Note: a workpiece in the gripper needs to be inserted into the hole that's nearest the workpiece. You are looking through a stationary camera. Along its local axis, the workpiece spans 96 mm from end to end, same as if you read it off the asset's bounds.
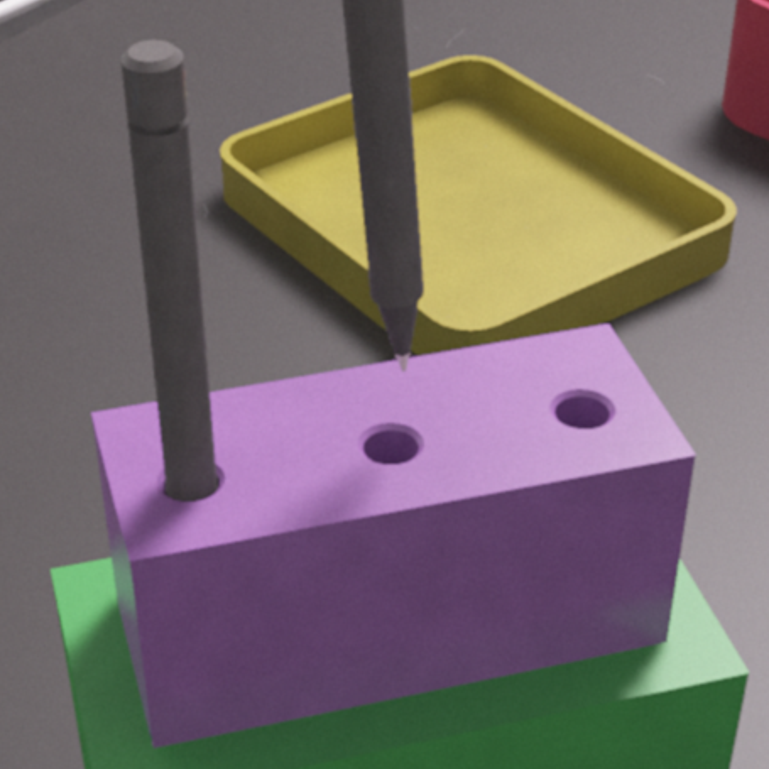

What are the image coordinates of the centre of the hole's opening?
[390, 443]
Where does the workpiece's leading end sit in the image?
[403, 370]
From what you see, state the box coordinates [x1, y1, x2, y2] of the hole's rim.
[362, 426, 418, 461]
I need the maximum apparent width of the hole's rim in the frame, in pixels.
56
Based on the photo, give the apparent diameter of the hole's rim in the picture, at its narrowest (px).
35
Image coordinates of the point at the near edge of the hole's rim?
[390, 461]
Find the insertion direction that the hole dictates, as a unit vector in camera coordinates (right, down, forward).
[0.02, 0.76, 0.65]
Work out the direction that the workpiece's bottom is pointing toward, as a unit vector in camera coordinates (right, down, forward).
[0.10, 0.71, 0.70]
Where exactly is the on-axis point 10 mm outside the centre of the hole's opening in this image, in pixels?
[391, 390]
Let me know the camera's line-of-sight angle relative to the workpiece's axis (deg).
50
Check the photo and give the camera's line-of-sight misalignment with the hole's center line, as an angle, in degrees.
51
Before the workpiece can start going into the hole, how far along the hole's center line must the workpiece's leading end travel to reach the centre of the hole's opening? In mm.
11.2 mm
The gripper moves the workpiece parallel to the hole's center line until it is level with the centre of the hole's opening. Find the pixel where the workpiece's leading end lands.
[403, 429]
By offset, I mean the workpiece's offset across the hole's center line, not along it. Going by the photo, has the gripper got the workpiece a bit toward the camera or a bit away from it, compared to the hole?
A bit away from the camera, 3.5 mm.
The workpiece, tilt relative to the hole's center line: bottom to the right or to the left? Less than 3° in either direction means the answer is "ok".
Right
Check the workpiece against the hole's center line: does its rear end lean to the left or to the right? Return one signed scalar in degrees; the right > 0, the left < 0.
-4
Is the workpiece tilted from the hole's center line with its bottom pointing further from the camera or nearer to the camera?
Further
